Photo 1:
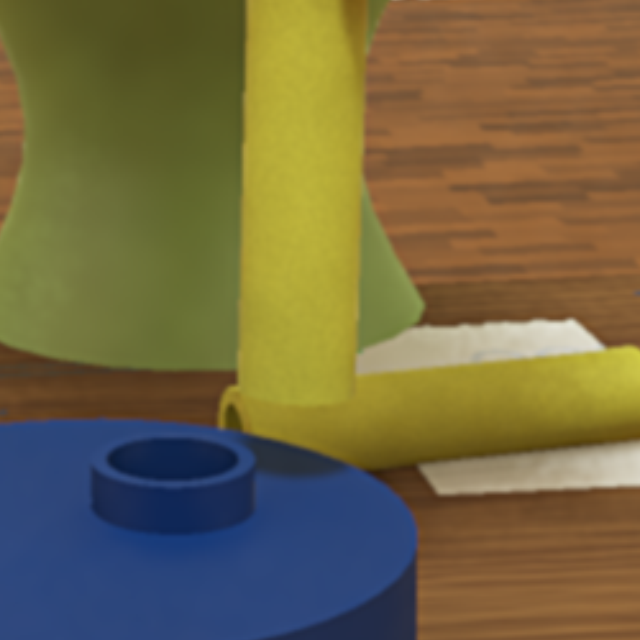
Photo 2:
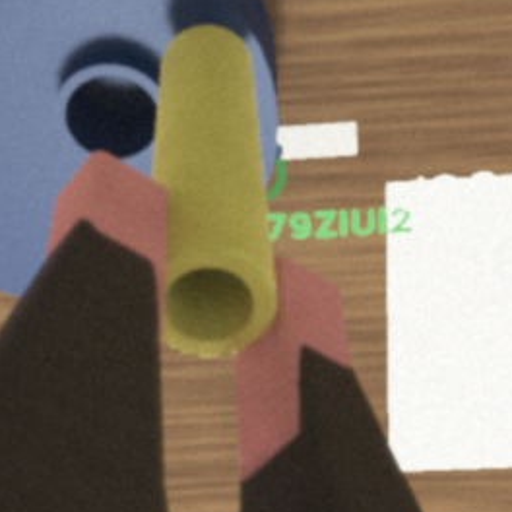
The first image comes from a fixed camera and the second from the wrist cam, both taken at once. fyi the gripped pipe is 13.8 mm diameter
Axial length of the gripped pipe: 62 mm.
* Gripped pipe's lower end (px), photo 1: (296, 390)
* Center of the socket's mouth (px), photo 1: (172, 458)
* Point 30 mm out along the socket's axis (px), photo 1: (167, 207)
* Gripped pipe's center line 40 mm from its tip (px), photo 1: (305, 58)
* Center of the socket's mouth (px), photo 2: (112, 118)
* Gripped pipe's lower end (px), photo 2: (207, 68)
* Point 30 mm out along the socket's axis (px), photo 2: (88, 224)
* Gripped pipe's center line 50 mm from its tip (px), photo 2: (208, 243)
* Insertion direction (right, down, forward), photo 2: [0.05, -0.56, 0.83]
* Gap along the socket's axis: 4.4 mm
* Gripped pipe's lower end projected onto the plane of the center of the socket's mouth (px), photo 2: (208, 56)
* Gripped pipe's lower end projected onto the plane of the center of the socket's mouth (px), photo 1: (296, 425)

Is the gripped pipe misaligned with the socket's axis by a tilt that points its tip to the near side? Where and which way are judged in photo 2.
No

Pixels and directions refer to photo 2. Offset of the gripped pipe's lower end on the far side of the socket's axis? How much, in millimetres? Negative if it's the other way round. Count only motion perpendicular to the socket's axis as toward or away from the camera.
-13.6

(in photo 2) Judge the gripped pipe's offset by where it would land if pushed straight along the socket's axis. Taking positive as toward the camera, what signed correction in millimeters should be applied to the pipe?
-13.6 mm

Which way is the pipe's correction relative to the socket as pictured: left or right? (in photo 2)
Left

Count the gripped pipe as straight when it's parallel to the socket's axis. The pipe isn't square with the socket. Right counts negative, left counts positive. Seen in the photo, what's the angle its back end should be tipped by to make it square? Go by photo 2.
2°

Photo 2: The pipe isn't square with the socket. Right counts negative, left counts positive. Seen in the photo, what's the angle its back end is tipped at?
-2°

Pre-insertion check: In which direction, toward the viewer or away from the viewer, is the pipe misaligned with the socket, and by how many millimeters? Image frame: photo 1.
Away from the viewer, 12.3 mm

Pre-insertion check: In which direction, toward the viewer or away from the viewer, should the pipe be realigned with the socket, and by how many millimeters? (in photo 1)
Toward the viewer, 12.3 mm
